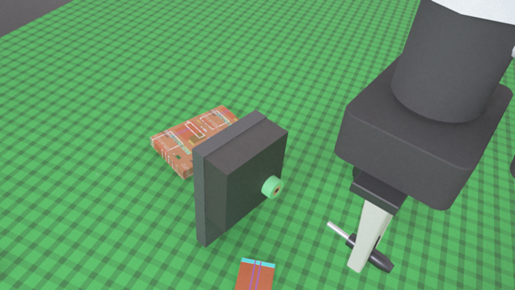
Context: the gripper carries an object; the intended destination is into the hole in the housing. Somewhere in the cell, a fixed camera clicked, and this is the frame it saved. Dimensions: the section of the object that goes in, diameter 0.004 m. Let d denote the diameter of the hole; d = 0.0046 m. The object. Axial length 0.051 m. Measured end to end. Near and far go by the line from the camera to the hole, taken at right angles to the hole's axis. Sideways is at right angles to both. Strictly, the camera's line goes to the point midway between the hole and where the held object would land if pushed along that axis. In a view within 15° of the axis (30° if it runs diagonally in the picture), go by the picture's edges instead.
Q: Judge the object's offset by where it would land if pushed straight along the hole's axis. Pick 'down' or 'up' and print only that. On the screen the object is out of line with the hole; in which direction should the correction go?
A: down

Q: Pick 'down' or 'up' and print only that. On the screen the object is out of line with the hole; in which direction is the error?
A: up

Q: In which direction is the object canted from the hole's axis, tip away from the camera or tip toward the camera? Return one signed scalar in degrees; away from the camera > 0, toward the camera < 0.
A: 0.0
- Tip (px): (327, 222)
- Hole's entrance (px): (276, 190)
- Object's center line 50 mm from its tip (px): (390, 268)
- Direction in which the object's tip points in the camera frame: [-0.73, -0.50, 0.45]
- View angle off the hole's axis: 68.9 degrees
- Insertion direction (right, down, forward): [-0.73, -0.50, 0.45]

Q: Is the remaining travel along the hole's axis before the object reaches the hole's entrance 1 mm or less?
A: No
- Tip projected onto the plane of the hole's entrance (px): (279, 187)
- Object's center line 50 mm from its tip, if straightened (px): (390, 268)
